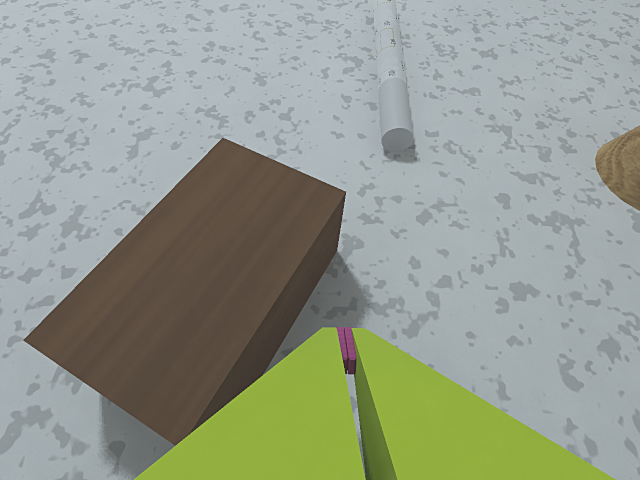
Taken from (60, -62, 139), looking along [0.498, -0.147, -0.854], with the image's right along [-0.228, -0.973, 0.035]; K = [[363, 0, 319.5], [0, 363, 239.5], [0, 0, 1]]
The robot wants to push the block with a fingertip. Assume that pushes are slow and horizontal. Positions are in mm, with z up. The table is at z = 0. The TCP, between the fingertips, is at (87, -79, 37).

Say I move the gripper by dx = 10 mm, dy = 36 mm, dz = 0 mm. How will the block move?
It slides, and turns clockwise by about 20° (seen from above).

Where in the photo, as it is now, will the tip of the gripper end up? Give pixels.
(212, 329)

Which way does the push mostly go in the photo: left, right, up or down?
left

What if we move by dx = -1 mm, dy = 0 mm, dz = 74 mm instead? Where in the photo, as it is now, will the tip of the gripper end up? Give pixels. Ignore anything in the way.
(405, 143)

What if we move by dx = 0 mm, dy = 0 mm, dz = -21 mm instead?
(337, 354)
